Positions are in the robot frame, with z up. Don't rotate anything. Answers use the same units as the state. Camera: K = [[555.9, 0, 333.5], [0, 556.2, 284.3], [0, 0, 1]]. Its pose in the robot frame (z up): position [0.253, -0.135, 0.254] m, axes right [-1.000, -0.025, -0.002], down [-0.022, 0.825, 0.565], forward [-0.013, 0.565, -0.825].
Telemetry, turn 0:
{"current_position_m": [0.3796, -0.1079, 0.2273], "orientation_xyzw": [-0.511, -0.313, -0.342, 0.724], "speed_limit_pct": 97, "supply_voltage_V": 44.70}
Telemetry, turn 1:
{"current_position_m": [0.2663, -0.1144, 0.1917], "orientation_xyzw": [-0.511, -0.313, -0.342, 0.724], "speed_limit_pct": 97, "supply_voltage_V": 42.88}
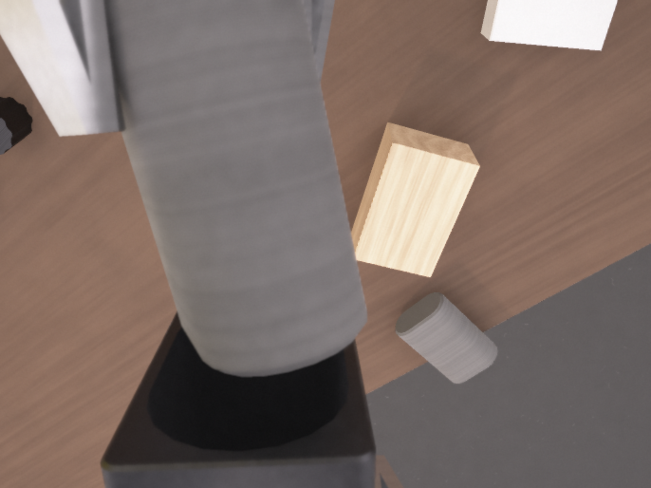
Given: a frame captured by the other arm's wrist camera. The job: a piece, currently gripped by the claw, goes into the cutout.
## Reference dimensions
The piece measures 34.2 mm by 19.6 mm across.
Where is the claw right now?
[0.2663, -0.1144, 0.1917]
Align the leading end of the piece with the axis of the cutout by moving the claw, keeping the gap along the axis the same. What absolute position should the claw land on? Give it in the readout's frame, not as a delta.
[0.2680, -0.1147, 0.1934]
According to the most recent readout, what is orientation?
[-0.511, -0.313, -0.342, 0.724]
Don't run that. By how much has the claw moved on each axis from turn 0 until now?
[-0.1133, -0.0065, -0.0356]
